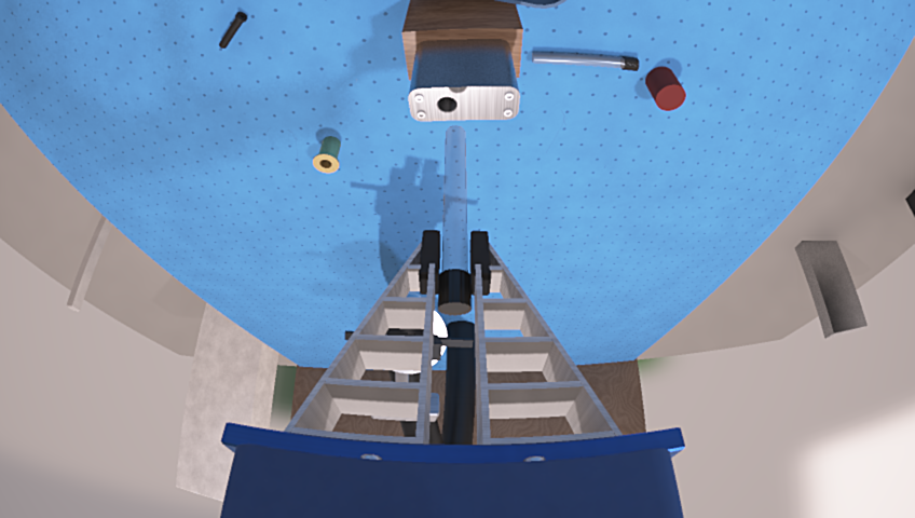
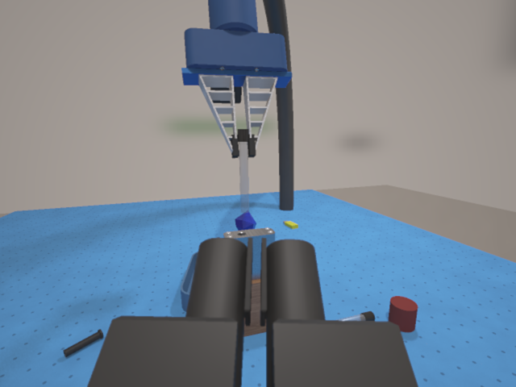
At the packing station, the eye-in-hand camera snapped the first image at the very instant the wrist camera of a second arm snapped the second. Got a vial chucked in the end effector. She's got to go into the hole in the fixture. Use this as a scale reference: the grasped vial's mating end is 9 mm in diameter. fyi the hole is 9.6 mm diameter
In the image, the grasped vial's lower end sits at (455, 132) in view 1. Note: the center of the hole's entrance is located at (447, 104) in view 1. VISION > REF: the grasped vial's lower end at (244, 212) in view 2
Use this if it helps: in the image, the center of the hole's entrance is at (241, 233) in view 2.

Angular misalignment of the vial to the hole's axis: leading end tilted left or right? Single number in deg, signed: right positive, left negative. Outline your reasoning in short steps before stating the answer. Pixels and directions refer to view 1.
Leading end at (455, 132)
50 mm back along its center line: (455, 222)
If it were straight, that would be at (455, 222)
The difference has a component of 0.0 px right
At about 2.68 px/mm, that's 0.0 / 2.68 = 0.0 mm
Its rear end leans asin(0.0 / 50) = 0° that way
Answer: 0
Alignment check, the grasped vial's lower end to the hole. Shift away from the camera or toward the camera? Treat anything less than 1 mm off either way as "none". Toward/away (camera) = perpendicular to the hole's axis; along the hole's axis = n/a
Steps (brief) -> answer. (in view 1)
View 1: leading end at (455, 132), hole at (447, 104)
View 2: leading end at (244, 212), hole at (241, 233)
Let g be the gap along the axis, d the offset away from view 1's camera, and s the offset to the right in view 1
s ≈ 4.3 mm
In view 1 it looks 12.3 mm out along the axis: 0.61 g + 0.79 d - 0.01 s = 12.3
In view 2 it looks 22.6 mm out along the axis: 0.94 g - 0.35 d + 0.05 s = 22.6
Solving: g = 23.0 mm, d = -2.1 mm
Answer: away
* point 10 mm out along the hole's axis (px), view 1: (446, 117)
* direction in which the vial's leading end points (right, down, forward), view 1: [0.00, -0.87, 0.50]
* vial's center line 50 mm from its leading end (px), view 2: (243, 164)
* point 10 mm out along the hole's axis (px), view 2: (241, 224)
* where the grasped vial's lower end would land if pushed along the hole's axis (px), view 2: (245, 232)
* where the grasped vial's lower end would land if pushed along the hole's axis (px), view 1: (455, 101)
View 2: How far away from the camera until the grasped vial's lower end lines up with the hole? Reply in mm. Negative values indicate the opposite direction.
-2.8
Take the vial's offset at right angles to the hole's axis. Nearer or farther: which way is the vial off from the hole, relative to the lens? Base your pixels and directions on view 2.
Farther
